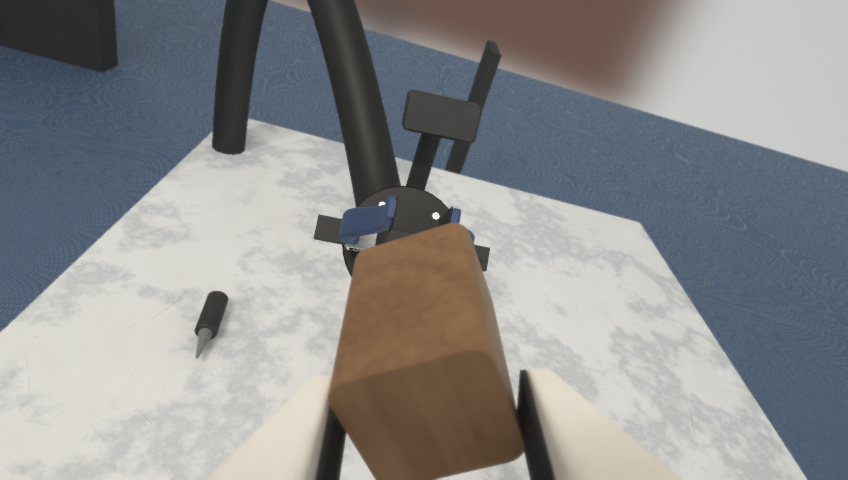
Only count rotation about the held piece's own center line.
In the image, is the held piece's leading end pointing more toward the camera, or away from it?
away

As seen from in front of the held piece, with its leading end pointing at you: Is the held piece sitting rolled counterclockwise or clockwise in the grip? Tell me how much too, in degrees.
16.9° clockwise

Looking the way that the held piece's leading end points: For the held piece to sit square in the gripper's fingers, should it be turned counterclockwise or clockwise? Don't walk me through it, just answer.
clockwise
